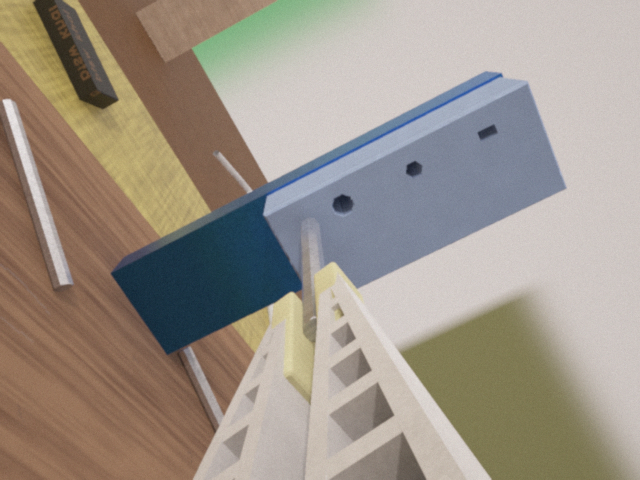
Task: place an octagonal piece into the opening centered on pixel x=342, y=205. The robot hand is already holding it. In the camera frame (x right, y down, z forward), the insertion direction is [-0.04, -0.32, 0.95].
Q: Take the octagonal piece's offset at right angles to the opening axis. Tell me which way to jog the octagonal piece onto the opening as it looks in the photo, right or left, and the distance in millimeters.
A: Right, 13 millimeters
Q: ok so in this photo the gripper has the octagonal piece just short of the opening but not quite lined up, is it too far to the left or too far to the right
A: too far to the left
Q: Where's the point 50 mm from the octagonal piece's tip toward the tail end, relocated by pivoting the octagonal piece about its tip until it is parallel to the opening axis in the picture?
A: (313, 279)
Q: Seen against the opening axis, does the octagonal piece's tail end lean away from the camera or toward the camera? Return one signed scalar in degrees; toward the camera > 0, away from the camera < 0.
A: 0
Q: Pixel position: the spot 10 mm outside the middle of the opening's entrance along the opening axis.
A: (345, 212)
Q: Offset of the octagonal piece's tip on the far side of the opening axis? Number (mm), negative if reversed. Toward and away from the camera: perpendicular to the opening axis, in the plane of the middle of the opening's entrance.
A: 5
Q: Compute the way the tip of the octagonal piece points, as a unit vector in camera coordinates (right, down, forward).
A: [-0.04, -0.32, 0.95]
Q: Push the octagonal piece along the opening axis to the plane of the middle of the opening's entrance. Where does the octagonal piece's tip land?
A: (309, 224)
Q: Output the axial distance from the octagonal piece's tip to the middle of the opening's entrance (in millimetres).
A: 2 mm
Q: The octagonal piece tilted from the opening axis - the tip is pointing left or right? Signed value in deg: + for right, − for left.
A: 0
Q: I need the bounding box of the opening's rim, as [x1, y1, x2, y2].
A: [332, 195, 353, 215]
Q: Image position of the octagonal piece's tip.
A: (309, 226)
